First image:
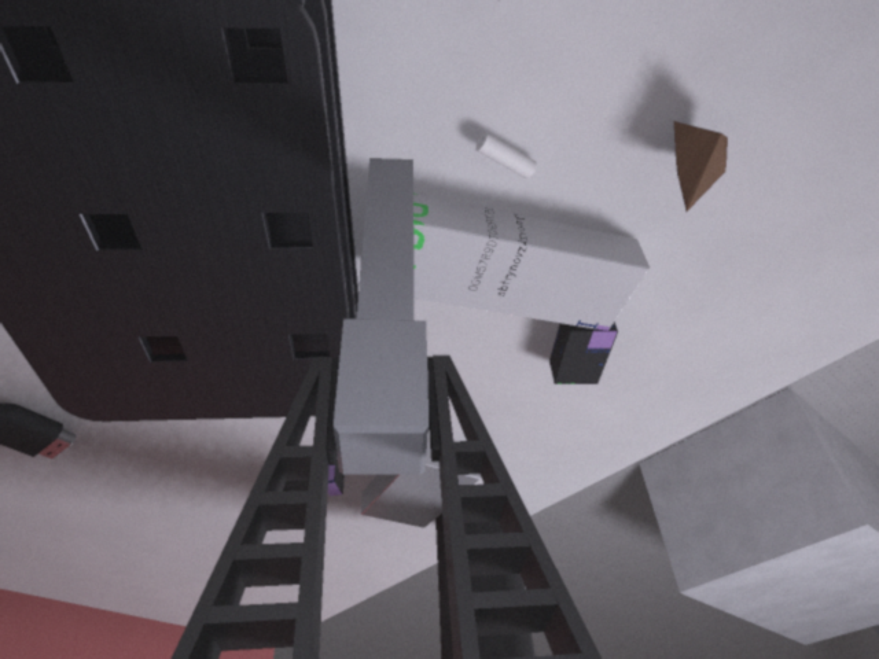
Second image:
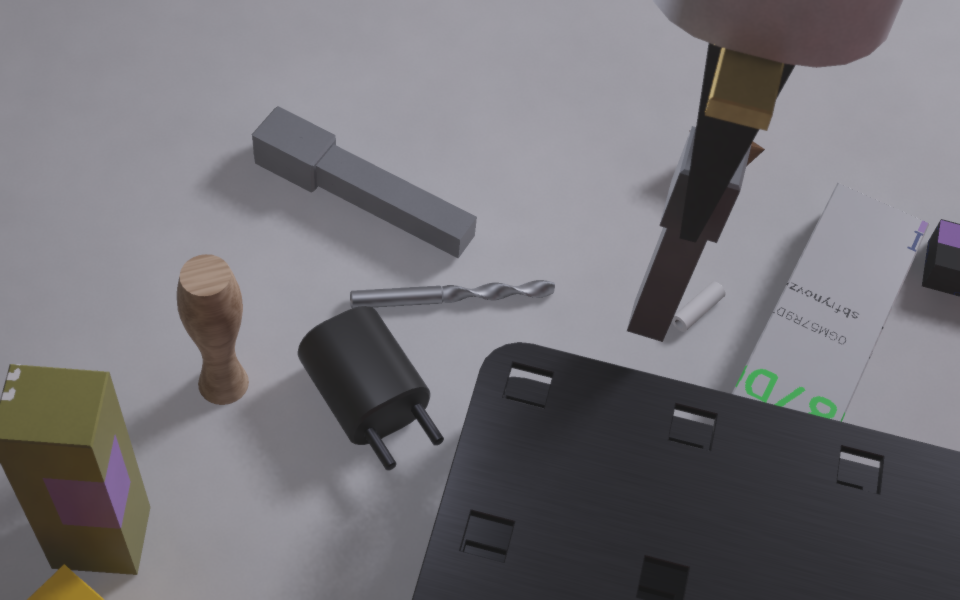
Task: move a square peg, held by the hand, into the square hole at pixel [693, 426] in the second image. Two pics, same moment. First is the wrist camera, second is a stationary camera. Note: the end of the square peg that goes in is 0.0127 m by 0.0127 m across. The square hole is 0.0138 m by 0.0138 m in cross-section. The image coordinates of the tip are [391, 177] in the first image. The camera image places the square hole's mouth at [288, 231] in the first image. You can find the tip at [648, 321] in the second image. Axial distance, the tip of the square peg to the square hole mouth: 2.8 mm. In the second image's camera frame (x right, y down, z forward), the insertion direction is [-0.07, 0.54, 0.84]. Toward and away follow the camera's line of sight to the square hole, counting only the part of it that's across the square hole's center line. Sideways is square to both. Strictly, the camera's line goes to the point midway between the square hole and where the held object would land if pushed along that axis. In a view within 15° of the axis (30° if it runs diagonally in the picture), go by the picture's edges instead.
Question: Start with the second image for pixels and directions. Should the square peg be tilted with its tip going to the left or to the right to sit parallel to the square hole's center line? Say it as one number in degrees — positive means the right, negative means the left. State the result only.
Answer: 3

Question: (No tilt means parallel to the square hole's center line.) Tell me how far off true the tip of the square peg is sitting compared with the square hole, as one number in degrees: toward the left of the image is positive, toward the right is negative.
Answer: 3°

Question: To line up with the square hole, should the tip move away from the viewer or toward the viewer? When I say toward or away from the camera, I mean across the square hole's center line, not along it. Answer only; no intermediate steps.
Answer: Toward

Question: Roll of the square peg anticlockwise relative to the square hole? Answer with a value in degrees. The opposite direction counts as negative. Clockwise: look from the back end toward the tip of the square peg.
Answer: -2

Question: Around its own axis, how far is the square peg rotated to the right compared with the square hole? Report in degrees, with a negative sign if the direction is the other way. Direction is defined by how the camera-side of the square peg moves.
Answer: -2

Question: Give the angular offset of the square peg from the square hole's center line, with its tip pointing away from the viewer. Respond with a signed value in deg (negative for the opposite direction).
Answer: 1

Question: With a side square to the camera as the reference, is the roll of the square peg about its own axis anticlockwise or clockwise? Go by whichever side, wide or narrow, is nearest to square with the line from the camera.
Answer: Anticlockwise

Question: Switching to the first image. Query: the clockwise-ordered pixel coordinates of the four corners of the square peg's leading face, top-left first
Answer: [369, 157], [413, 159], [412, 195], [370, 194]

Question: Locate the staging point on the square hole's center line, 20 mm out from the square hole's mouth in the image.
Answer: [280, 271]

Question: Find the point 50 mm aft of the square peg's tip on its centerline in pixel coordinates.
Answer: [387, 296]

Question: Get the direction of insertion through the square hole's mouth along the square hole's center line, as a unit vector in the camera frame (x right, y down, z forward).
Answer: [-0.05, -0.72, 0.69]

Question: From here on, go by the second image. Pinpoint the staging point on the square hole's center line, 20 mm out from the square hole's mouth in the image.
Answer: [705, 397]

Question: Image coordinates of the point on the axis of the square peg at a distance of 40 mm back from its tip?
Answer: [674, 257]

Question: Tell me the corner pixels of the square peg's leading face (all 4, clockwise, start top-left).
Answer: [634, 300], [670, 311], [662, 342], [626, 331]

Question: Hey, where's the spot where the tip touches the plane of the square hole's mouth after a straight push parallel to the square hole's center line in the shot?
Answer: [647, 325]

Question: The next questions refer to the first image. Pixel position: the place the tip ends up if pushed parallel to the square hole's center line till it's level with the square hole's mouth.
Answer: [391, 171]
